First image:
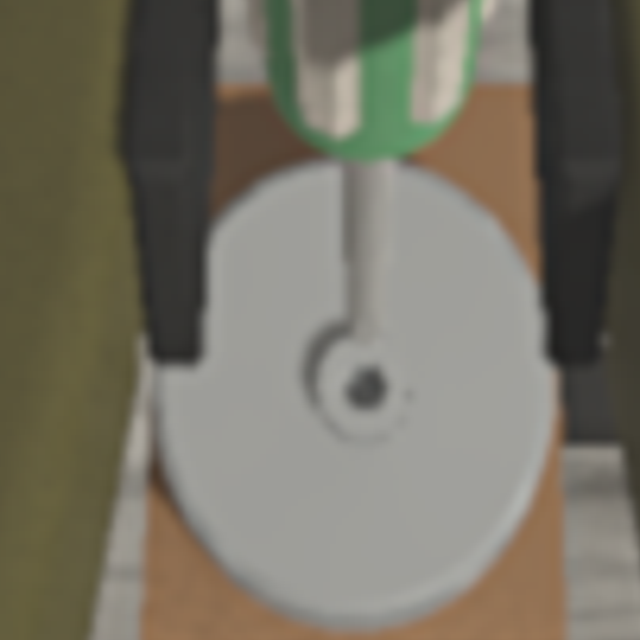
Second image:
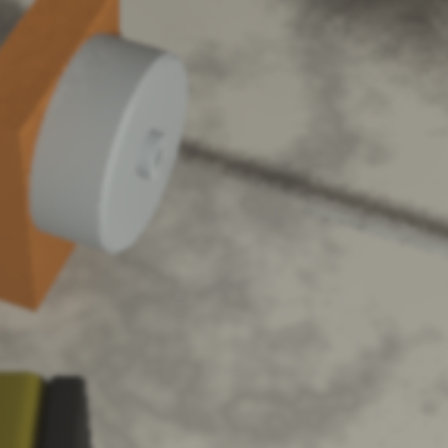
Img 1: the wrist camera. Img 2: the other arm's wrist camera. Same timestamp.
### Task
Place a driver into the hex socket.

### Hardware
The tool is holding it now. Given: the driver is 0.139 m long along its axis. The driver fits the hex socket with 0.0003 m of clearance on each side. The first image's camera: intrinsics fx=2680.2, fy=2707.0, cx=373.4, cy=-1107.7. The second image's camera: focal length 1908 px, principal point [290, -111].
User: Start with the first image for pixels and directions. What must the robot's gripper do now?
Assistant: It's lined up and straight, so guide it straight in.
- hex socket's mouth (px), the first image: [364, 385]
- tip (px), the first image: [365, 325]
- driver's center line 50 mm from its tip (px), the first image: [367, 172]
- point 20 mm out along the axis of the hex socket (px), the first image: [363, 341]
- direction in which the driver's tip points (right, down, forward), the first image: [-0.01, 0.61, 0.79]
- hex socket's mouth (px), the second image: [159, 156]
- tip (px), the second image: [307, 203]
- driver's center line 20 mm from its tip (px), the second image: [423, 240]
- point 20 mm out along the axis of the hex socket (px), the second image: [270, 191]
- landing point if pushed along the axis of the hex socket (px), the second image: [159, 157]
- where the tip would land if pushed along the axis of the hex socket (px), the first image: [365, 385]
